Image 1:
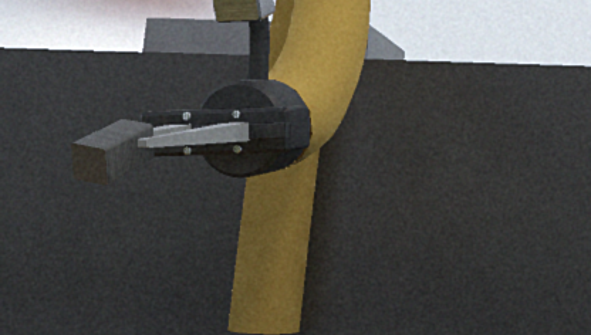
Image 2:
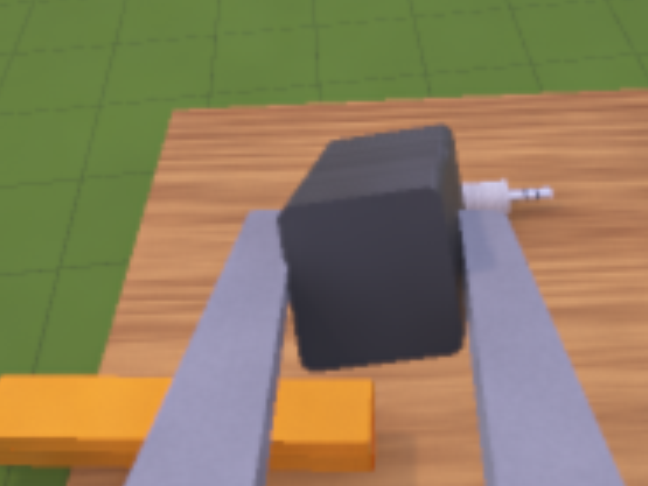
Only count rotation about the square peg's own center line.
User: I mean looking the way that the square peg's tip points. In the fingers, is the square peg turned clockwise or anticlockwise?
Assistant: anticlockwise
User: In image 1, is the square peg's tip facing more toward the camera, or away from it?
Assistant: toward
